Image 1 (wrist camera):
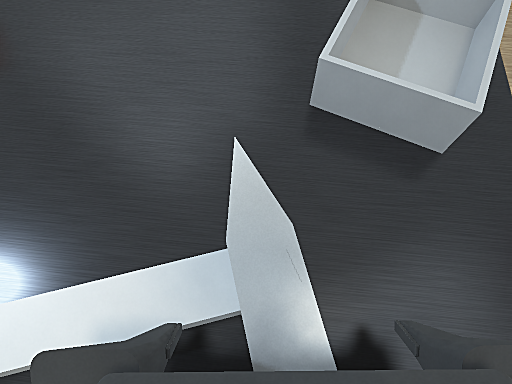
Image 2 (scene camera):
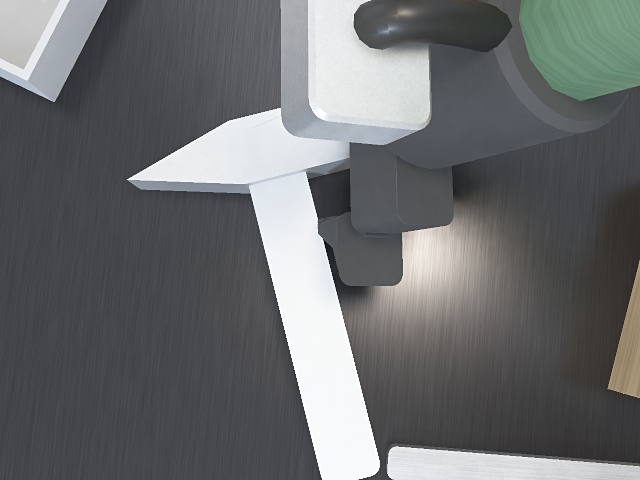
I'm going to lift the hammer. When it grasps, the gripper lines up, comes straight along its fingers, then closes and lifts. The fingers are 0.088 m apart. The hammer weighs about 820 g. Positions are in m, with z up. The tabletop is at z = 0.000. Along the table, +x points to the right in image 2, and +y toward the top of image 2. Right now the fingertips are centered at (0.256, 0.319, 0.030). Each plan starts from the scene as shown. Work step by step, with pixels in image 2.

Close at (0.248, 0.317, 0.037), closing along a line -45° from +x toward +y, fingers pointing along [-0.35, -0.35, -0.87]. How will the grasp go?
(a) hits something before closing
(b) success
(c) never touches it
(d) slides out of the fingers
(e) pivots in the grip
Open fingertips: (236, 64) and (367, 193)
Their height above the table: 0.037 m
Way in: clear.
Between the pads: nothing. They close 0.004 m short of it.
Answer: c

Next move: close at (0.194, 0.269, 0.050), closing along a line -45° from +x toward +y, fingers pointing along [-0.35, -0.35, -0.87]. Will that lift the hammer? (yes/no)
Open fingertips: (114, 160) and (250, 296)
Their height above the table: 0.050 m
Way in: clear.
Between the pads: nothing. They close 0.034 m to the side of it.
Answer: no
